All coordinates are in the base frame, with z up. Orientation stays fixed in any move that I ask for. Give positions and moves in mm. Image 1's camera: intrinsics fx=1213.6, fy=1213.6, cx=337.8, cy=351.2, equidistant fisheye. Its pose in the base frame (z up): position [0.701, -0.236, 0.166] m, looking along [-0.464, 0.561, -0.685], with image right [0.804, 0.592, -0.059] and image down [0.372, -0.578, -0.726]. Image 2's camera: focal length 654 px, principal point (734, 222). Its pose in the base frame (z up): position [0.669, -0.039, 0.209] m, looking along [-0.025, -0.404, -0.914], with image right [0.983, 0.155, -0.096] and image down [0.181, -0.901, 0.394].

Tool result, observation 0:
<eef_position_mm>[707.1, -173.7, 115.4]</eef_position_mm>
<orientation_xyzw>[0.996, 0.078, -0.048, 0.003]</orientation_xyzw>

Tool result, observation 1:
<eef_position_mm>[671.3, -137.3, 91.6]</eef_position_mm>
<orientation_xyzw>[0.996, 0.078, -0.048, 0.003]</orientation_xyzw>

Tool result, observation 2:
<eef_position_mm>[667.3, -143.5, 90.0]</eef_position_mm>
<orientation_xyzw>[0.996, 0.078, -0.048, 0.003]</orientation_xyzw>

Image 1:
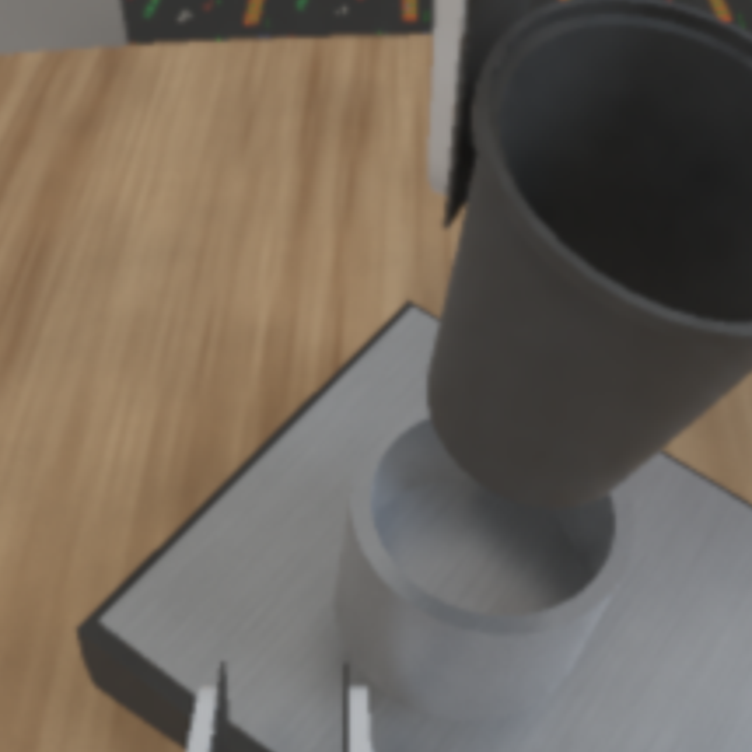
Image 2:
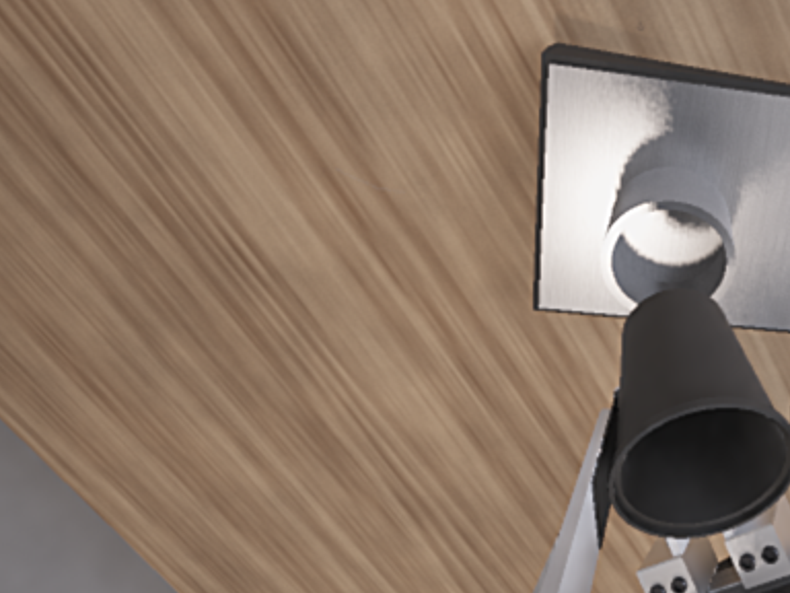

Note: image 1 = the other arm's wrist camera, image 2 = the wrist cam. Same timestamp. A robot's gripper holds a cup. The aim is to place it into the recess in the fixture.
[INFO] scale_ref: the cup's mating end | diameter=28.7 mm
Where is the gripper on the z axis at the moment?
90.0
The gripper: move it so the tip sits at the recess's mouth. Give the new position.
[659.5, -139.1, 60.2]
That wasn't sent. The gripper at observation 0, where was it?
[707.1, -173.7, 115.4]
